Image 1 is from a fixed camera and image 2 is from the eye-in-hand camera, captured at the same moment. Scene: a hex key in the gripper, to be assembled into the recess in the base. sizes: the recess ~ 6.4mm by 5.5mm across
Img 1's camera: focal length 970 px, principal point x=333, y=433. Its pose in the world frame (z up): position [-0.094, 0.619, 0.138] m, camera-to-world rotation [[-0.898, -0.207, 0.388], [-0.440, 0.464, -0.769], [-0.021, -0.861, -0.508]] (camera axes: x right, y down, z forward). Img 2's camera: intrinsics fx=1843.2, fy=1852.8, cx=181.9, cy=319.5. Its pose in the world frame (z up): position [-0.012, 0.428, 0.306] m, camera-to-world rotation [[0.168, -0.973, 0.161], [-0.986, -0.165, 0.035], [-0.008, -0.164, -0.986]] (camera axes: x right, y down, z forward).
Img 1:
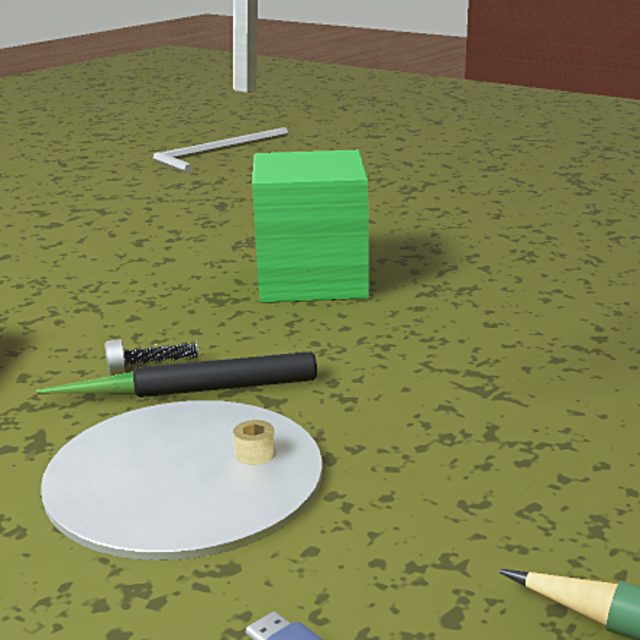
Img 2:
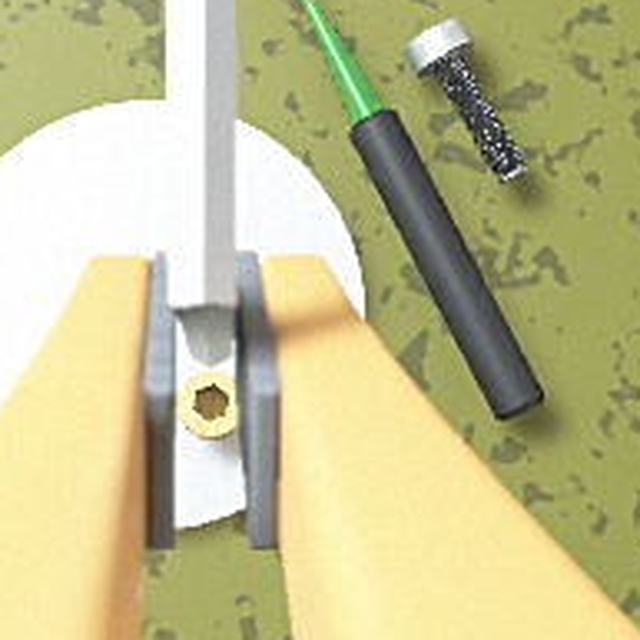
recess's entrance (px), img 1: x=253, y=430
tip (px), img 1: x=244, y=90
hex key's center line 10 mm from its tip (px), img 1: x=245, y=41
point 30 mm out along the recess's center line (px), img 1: x=246, y=325
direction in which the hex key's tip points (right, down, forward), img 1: [-0.06, 0.84, 0.54]
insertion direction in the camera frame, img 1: [0.02, 0.86, 0.51]
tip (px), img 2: x=211, y=345
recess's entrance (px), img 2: x=211, y=402
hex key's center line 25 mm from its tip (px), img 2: x=209, y=330
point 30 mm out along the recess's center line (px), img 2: x=212, y=377
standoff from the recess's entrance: 86 mm
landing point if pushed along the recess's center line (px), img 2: x=207, y=426
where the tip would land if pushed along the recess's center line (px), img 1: x=266, y=433
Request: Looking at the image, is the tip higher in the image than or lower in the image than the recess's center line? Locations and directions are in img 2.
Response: lower
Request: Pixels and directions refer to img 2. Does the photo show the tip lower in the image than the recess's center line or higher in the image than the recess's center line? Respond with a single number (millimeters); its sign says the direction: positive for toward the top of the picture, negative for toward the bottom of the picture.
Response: -4
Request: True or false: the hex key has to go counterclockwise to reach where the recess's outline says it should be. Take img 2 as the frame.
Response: False.
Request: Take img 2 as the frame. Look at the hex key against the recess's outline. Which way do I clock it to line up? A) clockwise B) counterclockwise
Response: A
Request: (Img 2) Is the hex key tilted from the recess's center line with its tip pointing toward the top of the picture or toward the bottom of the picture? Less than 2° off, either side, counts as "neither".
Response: up
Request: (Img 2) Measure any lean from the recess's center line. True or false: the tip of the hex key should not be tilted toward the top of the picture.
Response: True
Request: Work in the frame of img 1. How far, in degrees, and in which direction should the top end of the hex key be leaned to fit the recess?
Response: 4° to the left
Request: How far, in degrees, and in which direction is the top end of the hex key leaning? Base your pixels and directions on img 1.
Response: 4° to the right
